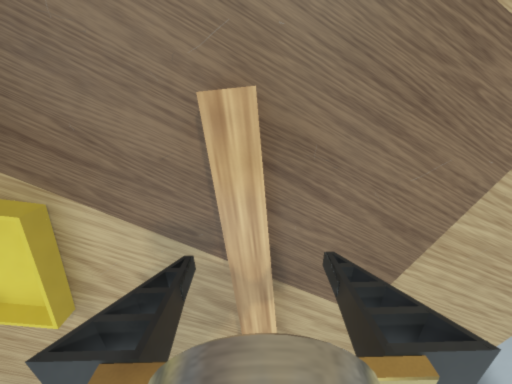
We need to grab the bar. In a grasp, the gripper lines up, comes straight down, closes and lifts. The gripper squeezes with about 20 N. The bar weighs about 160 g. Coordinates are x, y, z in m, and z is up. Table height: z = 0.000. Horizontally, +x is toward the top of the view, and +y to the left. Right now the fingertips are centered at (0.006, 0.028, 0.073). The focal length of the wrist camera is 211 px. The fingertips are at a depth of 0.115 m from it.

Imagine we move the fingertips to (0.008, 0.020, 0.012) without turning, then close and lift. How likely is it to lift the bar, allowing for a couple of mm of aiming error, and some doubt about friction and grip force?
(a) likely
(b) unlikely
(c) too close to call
c

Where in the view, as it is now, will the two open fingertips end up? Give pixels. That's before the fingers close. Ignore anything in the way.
(223, 206) and (310, 203)
